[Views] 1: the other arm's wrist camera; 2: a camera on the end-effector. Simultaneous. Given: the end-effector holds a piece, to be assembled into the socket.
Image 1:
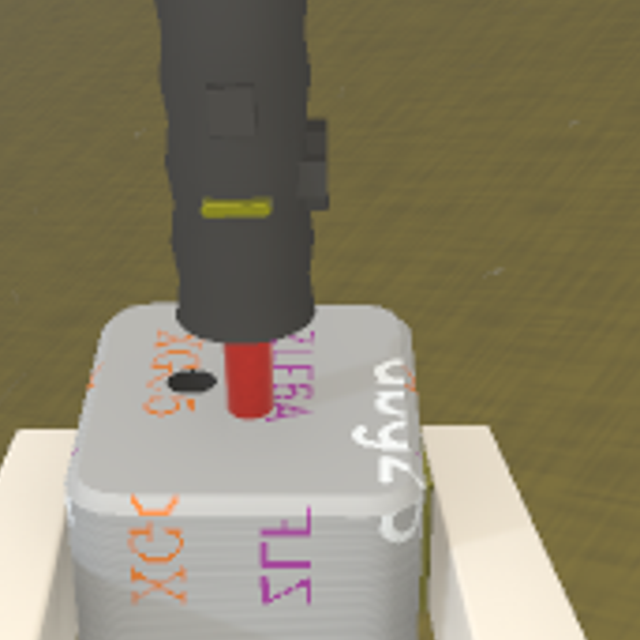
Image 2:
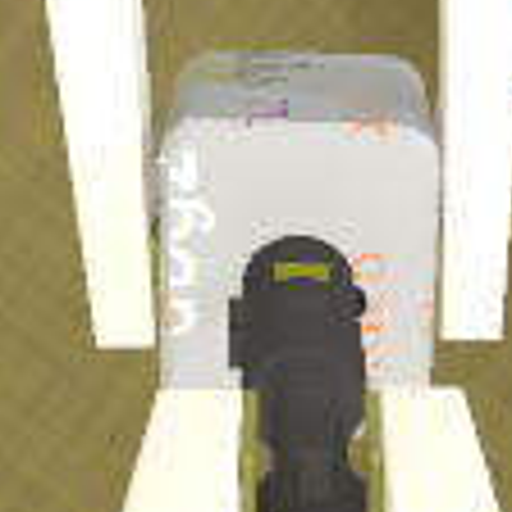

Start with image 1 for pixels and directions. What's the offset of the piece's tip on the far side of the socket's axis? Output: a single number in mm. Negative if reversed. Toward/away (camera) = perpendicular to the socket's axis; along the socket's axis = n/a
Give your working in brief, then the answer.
Image 1: tip at (250, 407), socket at (191, 381)
Image 2: tip at (296, 259), socket at (346, 303)
Let g be the gap along the axis, d the offset away from image 1's camera, and s the offset to the right in image 1
s ≈ 5.4 mm
In image 1 it looks -2.6 mm out along the axis: 0.88 g + 0.48 d - 0.01 s = -2.6
In image 2 it looks -5.2 mm out along the axis: 0.35 g + 0.94 d - 0.01 s = -5.2
Solving: g = 0.1 mm, d = -5.5 mm
So: -5.5

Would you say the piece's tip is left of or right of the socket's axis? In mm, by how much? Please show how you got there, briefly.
Tip at (250, 407), socket at (191, 381)
Gap along the axis ≈ 0.2 mm
Pushed straight in, it lands at (250, 409)
Its miss has a component of 58.0 px right
Scale that way ≈ 10.67 px/mm
Offset = 58.0 / 10.67 = 5.4 mm
So: 5.4 mm right

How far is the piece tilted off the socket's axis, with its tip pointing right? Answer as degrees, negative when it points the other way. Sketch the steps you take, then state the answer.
Tip at (250, 407)
30 mm back along its center line: (235, 86)
If it were straight, that would be at (244, 86)
The difference has a component of 8.6 px left
At about 12.22 px/mm, that's 8.6 / 12.22 = 0.7 mm
Its rear end leans asin(0.7 / 30) = 1° that way, so its tip points right
So: 1

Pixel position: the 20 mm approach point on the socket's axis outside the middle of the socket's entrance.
(183, 181)

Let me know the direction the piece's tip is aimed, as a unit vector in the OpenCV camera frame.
[0.03, 0.82, 0.56]

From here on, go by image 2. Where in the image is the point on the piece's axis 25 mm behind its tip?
(301, 339)

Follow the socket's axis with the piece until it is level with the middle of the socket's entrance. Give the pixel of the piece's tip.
(296, 259)
